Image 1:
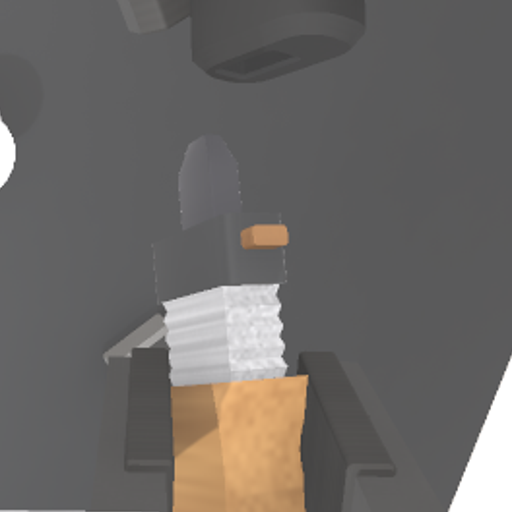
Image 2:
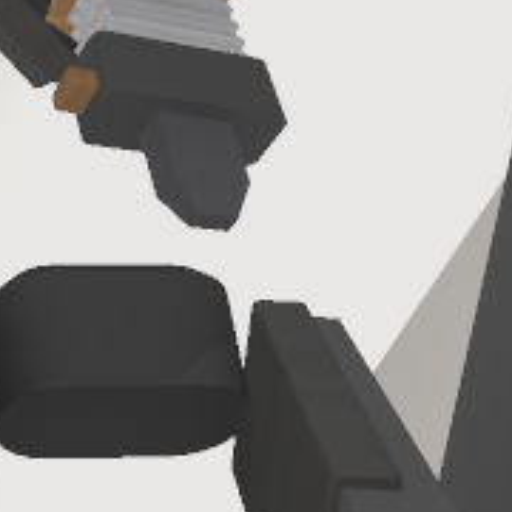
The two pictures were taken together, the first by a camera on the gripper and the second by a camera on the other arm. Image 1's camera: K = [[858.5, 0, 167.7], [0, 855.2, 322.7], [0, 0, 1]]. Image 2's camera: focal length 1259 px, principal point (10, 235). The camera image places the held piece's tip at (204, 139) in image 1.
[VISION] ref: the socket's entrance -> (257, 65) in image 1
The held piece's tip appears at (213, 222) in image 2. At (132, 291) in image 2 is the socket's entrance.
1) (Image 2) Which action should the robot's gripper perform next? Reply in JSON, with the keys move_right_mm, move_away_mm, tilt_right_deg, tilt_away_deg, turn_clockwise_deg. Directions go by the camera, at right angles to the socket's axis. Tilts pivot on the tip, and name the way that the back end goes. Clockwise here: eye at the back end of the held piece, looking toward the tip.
{"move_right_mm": -11.1, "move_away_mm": -2.7, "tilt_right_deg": 4, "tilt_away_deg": 1, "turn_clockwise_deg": 15}

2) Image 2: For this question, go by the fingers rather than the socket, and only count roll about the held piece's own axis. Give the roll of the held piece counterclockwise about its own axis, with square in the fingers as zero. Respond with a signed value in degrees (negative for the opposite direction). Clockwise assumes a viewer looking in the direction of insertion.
-25
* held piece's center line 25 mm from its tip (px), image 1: (217, 289)
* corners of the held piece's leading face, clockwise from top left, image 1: (188, 144), (205, 134), (220, 135), (203, 145)
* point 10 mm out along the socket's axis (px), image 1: (259, 128)
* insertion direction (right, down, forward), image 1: [-0.03, -1.00, 0.03]
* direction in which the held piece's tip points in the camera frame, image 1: [-0.09, -0.99, 0.07]
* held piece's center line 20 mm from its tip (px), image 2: (177, 103)
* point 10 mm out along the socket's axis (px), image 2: (121, 224)
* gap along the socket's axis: 10 mm
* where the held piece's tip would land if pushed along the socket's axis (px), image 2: (227, 286)
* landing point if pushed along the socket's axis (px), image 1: (202, 82)
